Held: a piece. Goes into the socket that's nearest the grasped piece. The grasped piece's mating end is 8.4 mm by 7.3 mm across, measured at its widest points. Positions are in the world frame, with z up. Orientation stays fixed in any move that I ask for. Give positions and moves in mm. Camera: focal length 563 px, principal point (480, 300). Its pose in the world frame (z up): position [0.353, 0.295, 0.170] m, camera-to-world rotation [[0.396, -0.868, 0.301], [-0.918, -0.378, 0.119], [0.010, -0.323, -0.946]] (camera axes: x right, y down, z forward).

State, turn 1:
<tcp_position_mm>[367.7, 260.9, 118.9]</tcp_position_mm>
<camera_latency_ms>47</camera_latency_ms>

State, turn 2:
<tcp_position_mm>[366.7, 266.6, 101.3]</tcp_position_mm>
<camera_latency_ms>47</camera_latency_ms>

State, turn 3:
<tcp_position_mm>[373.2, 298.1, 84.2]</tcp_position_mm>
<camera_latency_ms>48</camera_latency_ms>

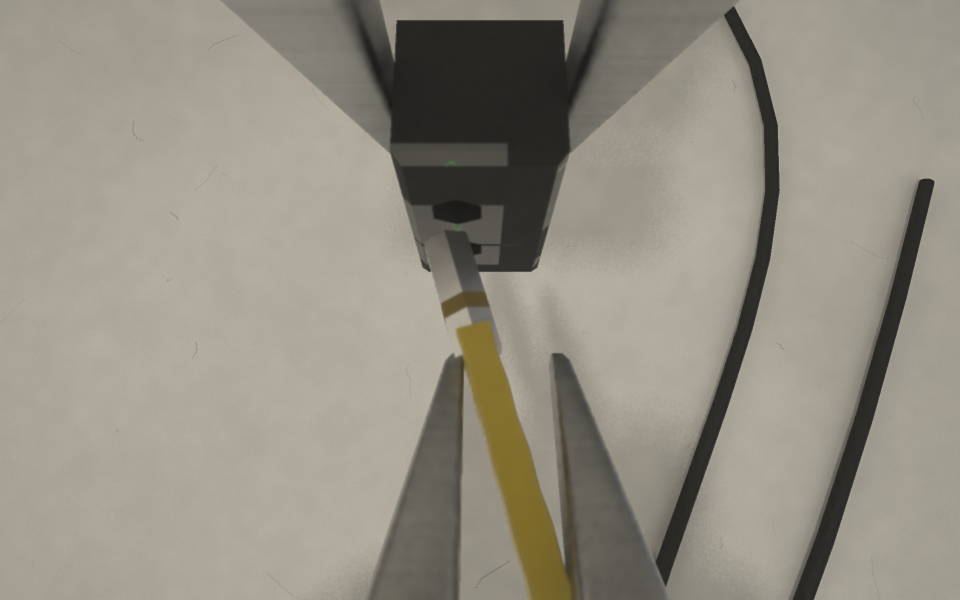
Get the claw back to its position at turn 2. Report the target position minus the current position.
[-6.5, -31.5, 17.1]

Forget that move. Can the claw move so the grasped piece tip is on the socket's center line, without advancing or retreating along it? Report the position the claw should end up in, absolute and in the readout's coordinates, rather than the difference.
[373.9, 296.4, 84.1]
